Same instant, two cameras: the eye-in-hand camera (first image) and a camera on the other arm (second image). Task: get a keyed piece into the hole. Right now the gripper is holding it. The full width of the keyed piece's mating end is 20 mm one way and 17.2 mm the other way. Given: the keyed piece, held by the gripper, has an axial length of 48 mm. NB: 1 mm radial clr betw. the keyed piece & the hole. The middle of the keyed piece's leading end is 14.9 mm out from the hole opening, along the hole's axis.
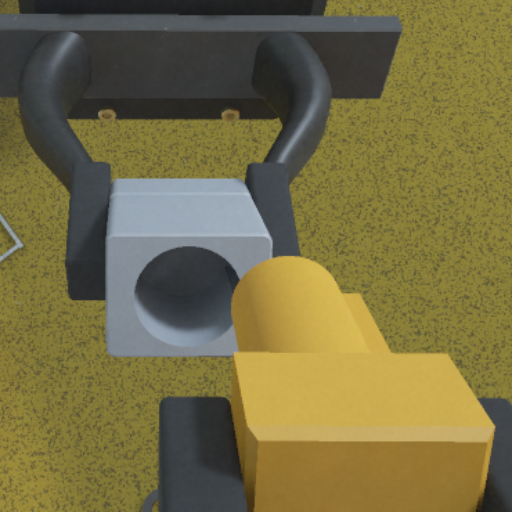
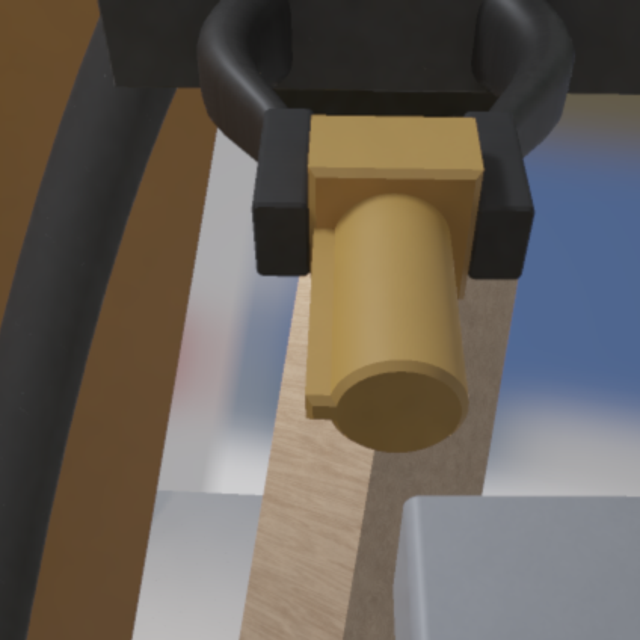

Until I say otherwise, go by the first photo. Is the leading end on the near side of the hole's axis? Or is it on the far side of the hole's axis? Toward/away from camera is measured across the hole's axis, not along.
Near side
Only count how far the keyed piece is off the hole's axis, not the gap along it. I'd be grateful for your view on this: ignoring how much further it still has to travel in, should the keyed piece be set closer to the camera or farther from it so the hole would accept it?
farther
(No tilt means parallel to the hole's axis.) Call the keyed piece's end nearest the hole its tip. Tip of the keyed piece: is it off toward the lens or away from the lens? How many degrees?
Toward the lens, 3°
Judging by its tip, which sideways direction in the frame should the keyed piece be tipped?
Left
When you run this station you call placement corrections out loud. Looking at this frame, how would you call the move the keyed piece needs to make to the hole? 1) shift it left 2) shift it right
1
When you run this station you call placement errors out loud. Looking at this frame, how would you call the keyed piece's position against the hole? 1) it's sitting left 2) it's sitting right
2
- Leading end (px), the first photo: (284, 303)
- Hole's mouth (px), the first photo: (188, 297)
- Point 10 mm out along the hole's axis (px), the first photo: (192, 322)
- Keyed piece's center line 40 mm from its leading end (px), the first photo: (343, 477)
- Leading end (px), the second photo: (398, 414)
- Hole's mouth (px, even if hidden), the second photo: (523, 547)
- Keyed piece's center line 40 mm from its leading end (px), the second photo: (390, 213)
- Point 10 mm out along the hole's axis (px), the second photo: (512, 473)
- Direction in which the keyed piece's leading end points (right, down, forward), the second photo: [-0.01, 0.74, -0.67]
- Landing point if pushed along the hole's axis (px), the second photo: (404, 522)
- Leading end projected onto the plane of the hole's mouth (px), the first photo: (269, 267)
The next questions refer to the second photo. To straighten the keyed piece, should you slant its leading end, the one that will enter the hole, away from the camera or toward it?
away
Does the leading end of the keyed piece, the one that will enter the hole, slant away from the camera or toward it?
toward
